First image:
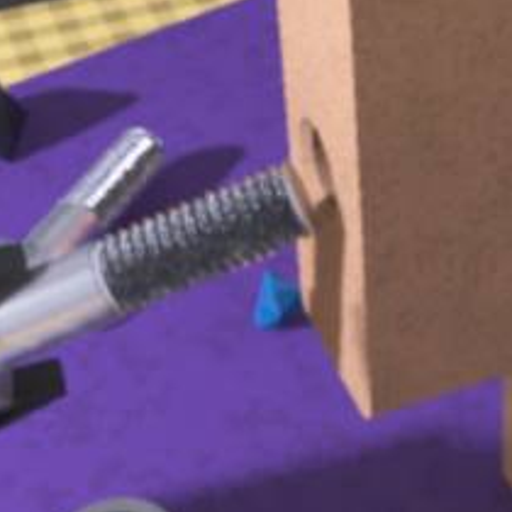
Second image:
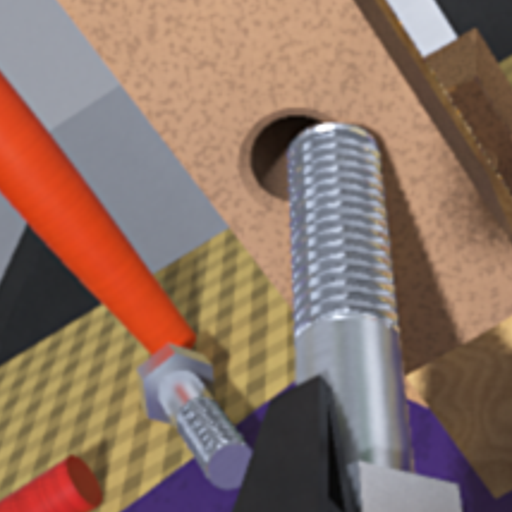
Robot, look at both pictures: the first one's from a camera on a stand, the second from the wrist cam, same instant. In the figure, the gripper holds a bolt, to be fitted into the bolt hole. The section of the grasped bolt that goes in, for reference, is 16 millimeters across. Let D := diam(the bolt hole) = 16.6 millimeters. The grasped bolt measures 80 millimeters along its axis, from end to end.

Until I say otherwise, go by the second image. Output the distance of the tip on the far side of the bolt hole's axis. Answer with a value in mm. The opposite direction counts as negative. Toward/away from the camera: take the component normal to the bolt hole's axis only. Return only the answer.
-3.2

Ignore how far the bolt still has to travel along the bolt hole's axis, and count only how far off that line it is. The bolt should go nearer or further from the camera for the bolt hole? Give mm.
Further, 3.2 mm.

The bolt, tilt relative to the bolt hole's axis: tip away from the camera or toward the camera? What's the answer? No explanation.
Toward

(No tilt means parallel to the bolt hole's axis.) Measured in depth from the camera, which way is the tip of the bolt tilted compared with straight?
Toward the camera

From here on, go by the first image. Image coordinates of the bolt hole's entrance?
(316, 168)

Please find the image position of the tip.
(303, 196)

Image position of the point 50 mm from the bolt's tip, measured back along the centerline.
(60, 300)

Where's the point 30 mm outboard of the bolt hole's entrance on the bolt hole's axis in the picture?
(163, 208)

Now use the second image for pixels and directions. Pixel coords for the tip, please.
(333, 154)

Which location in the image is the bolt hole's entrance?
(297, 163)

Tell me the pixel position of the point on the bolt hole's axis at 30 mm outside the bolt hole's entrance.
(301, 237)

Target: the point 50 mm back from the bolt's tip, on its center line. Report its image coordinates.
(352, 407)

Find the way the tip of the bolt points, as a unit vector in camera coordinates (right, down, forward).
[-0.04, -0.74, 0.67]

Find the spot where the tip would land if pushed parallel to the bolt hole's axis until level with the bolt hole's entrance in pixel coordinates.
(332, 142)

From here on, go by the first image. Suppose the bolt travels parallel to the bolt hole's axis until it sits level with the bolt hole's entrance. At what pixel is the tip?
(329, 189)

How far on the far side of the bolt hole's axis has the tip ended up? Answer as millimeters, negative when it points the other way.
-5.6

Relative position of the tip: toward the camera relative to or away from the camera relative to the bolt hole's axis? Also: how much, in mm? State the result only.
Toward, 5.6 mm

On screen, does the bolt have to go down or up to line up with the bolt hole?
Up

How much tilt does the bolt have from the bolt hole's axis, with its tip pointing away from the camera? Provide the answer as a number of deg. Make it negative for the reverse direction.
-22
